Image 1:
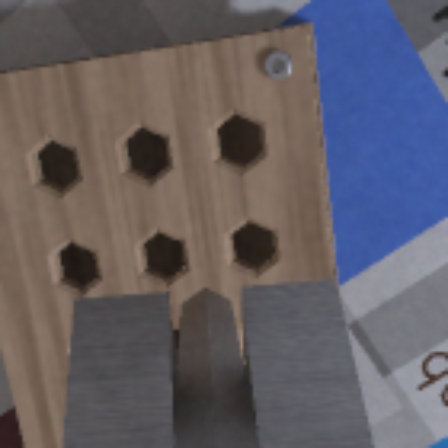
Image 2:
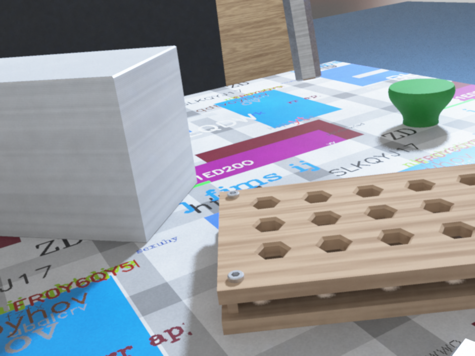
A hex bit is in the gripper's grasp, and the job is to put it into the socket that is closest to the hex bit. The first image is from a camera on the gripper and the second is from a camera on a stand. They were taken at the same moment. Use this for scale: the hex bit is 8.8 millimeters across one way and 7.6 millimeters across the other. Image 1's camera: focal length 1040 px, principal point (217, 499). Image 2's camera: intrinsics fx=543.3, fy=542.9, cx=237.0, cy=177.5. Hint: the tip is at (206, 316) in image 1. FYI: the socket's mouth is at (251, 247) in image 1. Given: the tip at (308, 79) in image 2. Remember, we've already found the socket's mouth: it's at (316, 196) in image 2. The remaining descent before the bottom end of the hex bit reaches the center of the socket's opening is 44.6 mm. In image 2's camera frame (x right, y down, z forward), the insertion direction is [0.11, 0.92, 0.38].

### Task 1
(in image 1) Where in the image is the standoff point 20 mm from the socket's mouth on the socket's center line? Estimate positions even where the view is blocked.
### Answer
(237, 274)

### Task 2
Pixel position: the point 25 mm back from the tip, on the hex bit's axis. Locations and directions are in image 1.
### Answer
(209, 353)

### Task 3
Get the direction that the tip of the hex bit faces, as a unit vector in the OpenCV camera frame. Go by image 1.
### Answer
[-0.02, -0.36, 0.93]

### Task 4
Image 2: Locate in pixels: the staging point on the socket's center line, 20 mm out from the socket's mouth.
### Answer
(313, 146)

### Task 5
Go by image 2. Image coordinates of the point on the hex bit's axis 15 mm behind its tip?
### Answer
(301, 34)

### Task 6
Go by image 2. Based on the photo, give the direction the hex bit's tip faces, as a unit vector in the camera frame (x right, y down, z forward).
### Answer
[0.19, 0.96, 0.20]

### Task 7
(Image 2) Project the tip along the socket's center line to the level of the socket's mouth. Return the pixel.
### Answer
(316, 198)

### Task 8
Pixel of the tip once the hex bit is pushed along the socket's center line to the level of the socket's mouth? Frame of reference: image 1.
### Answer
(244, 247)

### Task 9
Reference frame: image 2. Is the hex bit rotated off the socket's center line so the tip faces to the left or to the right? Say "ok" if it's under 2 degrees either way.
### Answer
right

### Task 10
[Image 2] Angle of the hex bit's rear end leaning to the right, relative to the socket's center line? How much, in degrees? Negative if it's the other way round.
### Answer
-6

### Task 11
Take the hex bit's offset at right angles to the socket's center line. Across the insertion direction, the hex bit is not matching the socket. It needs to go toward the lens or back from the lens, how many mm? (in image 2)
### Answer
Back from the lens, 1.3 mm.

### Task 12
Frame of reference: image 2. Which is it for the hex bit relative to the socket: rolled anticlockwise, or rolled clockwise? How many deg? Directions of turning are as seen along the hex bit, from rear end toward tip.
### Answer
4 degrees clockwise

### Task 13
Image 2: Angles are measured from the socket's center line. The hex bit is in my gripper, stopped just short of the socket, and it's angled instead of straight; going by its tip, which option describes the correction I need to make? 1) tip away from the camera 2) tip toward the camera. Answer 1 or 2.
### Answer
1

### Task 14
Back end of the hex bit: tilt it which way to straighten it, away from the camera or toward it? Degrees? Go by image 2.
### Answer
Toward the camera, 10°

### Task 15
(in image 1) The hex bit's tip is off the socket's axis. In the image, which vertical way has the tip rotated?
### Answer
Down

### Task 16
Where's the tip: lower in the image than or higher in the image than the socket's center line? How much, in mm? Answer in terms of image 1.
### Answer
0.0 mm
